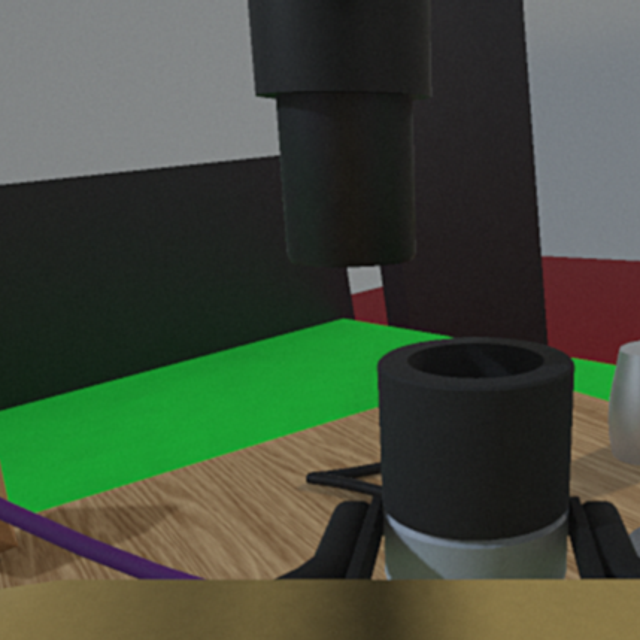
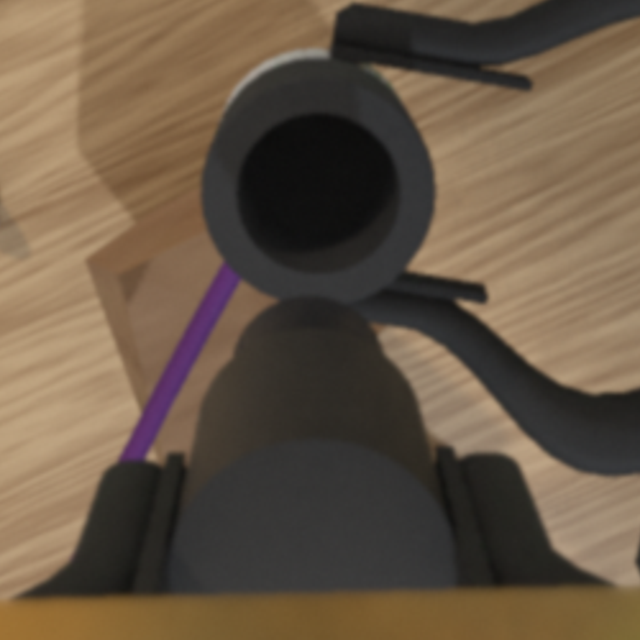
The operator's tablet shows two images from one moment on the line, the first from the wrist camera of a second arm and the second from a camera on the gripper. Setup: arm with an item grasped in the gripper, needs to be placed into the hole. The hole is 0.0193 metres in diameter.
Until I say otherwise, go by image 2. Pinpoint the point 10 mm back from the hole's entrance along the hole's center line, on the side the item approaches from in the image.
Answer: (319, 213)
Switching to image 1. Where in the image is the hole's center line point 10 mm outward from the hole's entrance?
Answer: (475, 288)
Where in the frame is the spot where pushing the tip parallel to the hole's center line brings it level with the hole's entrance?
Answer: (357, 362)
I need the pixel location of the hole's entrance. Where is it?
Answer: (475, 359)
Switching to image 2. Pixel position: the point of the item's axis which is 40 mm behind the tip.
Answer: (312, 530)
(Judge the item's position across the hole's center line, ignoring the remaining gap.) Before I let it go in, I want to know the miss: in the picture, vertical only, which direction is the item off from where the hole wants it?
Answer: Down
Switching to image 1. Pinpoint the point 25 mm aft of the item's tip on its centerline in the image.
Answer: (342, 53)
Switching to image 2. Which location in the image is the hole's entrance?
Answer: (318, 194)
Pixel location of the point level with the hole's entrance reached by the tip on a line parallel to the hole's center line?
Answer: (307, 328)
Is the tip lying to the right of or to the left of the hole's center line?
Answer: left
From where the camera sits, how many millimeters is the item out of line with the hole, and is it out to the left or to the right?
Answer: 1 mm, to the left
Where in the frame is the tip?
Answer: (308, 367)
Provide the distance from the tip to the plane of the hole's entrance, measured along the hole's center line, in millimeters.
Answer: 14 mm
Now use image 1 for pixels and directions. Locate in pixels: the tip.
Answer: (352, 258)
